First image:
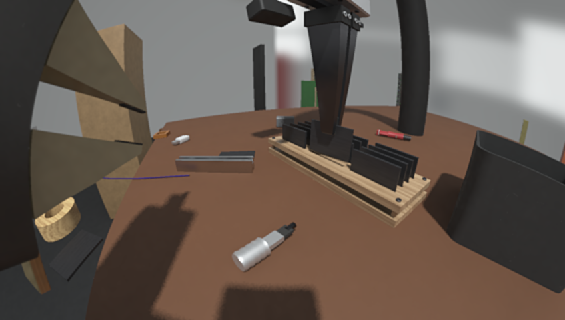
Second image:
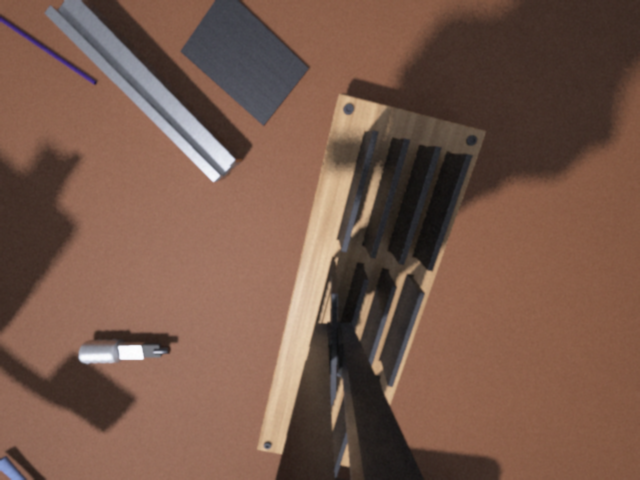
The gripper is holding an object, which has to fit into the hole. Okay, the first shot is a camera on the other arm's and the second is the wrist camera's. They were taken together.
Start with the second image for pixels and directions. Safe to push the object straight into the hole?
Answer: No. Tilt the object's tail end 3° towards the camera, pivoting on its leading end. Roll it 13° clockwise, as seen from its tail end. Move the object 4 mm left and 1 mm towards the camera. Then slide it straight in.
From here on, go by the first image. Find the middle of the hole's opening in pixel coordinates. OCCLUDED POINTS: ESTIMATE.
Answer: (325, 157)
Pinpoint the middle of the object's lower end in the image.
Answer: (328, 155)
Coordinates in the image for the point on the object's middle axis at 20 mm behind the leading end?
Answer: (330, 137)
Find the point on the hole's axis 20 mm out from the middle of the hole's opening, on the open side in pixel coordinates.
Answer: (327, 140)
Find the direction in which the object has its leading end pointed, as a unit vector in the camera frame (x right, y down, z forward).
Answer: [-0.01, 0.91, 0.42]
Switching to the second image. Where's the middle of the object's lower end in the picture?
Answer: (332, 306)
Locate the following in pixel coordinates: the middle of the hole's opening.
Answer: (323, 304)
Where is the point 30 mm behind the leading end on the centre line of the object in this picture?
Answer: (333, 342)
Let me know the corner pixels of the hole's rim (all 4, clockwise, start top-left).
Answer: (332, 256), (339, 258), (316, 347), (309, 346)
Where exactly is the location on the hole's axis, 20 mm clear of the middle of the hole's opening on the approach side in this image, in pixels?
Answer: (324, 323)
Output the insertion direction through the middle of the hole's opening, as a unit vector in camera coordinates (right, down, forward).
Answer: [0.00, -0.26, 0.96]
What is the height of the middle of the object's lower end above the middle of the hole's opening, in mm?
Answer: 2 mm
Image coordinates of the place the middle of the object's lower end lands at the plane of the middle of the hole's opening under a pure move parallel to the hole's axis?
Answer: (332, 305)
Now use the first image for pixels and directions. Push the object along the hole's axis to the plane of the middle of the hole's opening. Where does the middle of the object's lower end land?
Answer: (328, 156)
